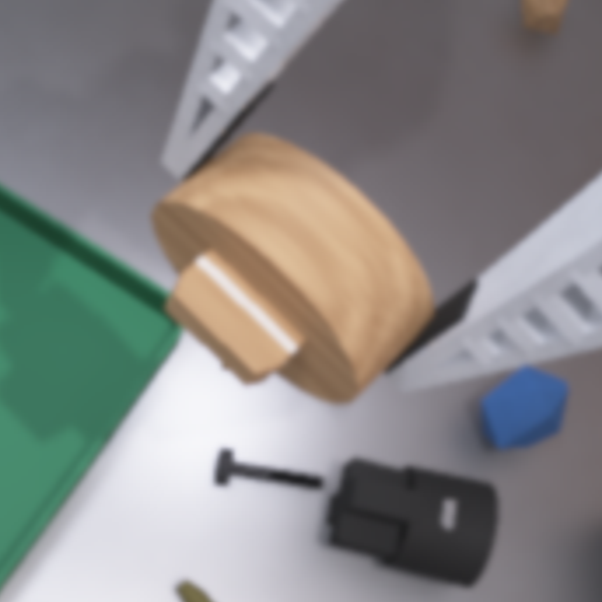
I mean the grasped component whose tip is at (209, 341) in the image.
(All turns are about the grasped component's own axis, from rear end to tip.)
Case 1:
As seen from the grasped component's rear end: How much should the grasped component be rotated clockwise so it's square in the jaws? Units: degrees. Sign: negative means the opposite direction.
-9.7
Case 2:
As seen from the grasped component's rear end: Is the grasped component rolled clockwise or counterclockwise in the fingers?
clockwise
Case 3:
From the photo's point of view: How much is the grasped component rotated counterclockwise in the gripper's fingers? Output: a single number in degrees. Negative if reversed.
9.7
